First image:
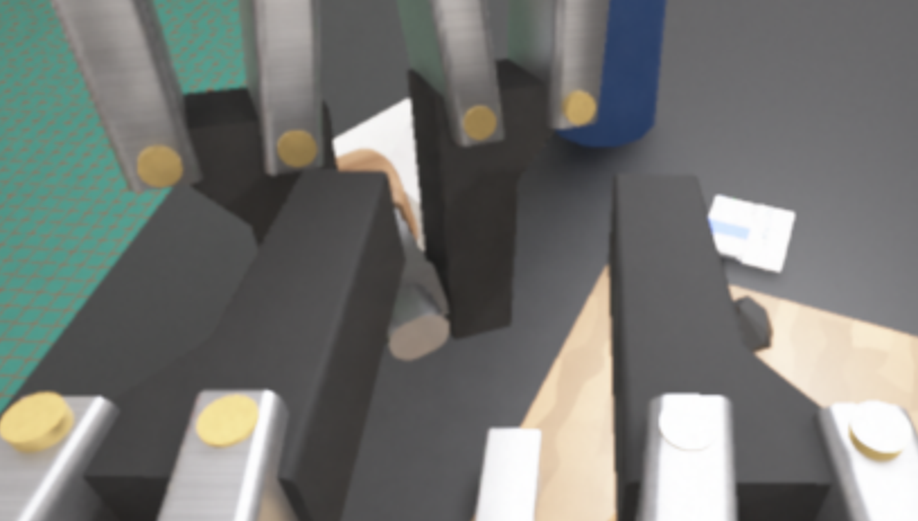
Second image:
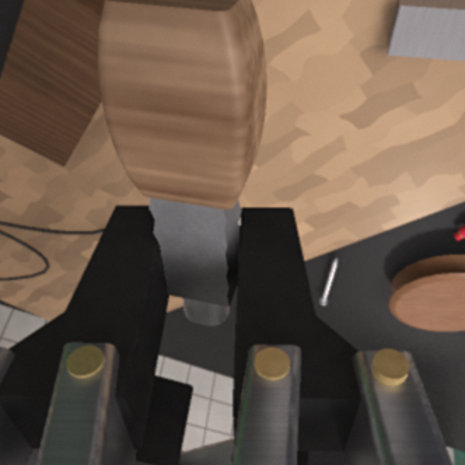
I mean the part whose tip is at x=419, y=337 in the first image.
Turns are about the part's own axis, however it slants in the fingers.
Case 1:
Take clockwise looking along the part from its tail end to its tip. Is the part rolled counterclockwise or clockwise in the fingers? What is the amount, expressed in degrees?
13° clockwise
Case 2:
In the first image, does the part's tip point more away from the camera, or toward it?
toward
